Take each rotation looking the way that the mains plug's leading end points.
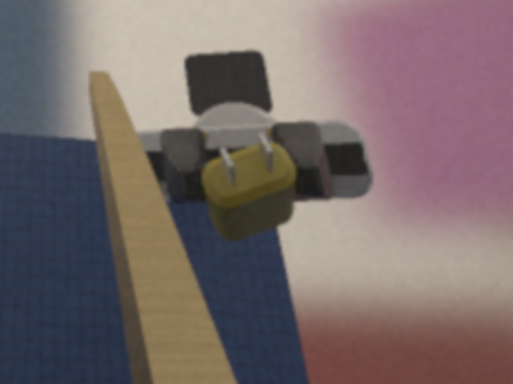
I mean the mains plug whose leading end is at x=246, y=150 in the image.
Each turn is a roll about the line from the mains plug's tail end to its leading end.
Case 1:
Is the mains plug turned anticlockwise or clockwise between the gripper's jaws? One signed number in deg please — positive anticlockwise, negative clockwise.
-18
